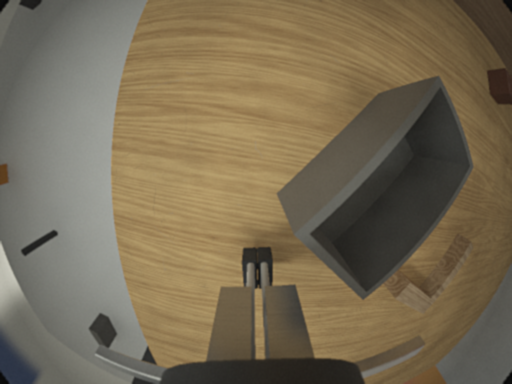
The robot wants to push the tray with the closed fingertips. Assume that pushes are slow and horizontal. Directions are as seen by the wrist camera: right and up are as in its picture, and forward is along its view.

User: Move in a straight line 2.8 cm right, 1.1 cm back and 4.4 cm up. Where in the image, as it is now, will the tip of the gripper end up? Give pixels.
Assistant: [306, 193]

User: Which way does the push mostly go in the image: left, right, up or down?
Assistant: up

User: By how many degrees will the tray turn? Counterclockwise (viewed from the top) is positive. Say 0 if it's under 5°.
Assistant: -16
